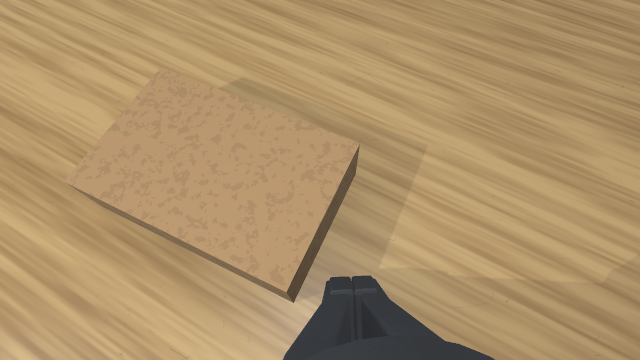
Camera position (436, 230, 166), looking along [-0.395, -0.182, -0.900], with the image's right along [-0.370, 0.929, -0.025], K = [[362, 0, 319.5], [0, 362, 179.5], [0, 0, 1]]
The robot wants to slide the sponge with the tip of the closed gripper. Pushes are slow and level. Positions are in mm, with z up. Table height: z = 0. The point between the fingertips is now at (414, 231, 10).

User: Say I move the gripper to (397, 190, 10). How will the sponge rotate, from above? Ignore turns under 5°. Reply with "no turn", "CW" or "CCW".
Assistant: no turn

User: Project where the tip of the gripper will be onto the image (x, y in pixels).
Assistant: (276, 229)
